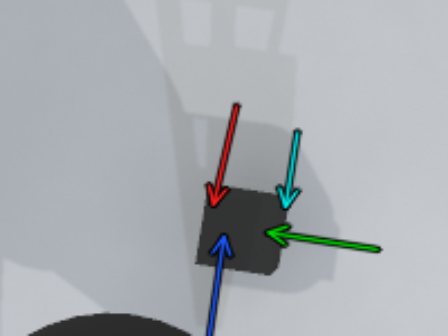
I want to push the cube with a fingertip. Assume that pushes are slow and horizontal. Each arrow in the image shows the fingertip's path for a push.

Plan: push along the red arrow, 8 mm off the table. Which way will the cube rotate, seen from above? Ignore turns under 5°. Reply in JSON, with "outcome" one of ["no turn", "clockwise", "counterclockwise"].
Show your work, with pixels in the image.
The push goes from (236, 105) to (213, 204).
In the image, it goes mostly down.
The center of mass is at (244, 229).
The push's line passes left of the center of mass.
Pushing down, left of the center of mass, turns it counterclockwise.
Answer: {"outcome": "counterclockwise"}
